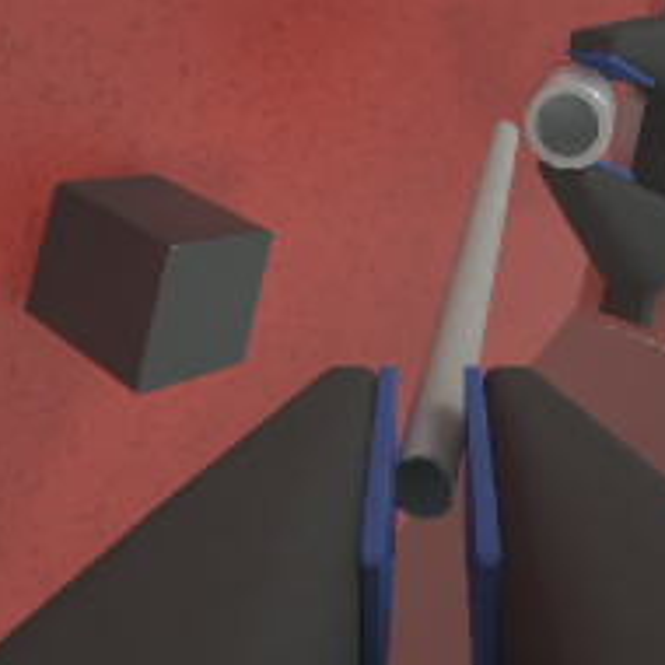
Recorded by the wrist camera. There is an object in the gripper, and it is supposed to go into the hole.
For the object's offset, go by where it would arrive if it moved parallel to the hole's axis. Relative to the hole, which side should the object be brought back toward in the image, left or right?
Right
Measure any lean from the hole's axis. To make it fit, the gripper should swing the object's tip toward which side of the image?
Right
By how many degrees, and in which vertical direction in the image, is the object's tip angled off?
7° up
